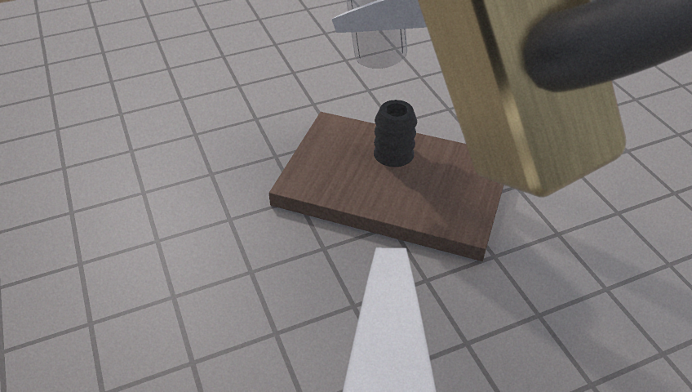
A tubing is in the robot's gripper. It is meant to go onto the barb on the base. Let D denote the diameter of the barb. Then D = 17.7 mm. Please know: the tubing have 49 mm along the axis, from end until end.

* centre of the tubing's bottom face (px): (381, 52)
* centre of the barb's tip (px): (396, 109)
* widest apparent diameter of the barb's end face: 34 px
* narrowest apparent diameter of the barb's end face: 20 px
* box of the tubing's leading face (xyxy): [354, 36, 407, 69]
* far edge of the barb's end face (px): (396, 99)
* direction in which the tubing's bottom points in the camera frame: [0.14, 0.66, 0.74]
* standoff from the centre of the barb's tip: 17 mm
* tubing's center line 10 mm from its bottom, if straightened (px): (381, 30)
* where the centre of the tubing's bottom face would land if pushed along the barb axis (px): (379, 87)
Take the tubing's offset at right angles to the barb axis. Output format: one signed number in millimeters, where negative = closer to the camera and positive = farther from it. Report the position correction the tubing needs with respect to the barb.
-15
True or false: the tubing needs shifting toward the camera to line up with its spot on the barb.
True
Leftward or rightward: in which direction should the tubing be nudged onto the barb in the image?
Rightward
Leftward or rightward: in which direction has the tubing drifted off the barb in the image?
Leftward
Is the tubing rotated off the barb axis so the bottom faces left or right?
right
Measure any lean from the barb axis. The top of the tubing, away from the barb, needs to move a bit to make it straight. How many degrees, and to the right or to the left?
7.3° to the right
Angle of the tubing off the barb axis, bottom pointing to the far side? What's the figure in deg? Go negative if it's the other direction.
+4.0
